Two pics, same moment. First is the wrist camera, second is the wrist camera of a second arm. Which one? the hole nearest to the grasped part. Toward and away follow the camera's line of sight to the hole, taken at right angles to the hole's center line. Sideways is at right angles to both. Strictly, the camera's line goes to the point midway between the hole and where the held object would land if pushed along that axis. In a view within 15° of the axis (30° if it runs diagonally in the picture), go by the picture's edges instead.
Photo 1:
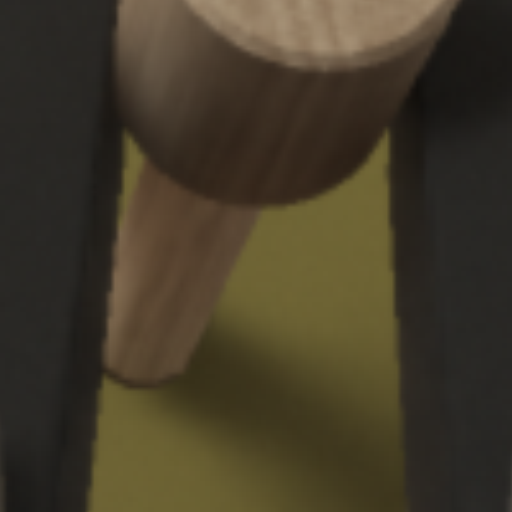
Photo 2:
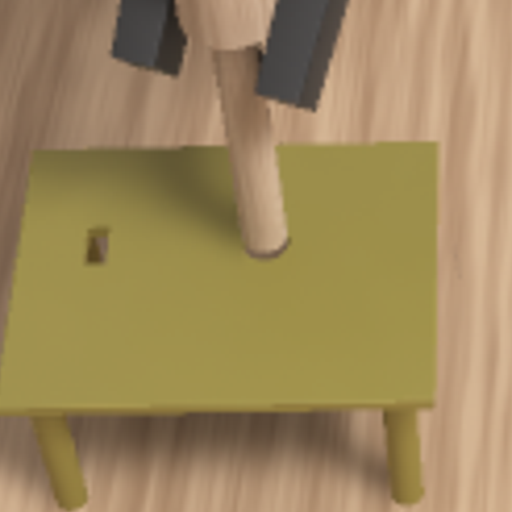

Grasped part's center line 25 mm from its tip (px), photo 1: (199, 193)
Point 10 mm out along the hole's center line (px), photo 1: (160, 284)
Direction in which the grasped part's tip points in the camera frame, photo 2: [0.04, 0.58, 0.81]
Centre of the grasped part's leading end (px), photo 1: (143, 327)
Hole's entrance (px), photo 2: (265, 242)
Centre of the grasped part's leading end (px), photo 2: (264, 235)
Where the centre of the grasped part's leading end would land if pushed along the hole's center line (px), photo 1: (140, 333)
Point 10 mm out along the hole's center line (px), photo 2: (258, 196)
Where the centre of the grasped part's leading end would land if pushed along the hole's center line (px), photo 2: (265, 242)
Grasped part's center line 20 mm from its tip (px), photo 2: (250, 139)
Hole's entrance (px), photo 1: (140, 333)
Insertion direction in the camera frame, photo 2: [0.04, 0.58, 0.81]
